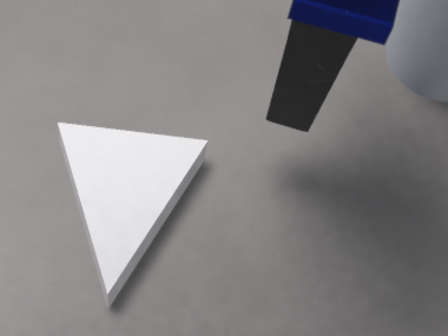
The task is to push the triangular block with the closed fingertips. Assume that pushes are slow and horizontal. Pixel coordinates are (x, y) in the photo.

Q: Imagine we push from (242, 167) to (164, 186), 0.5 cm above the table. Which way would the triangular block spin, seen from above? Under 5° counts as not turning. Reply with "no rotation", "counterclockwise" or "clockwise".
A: counterclockwise
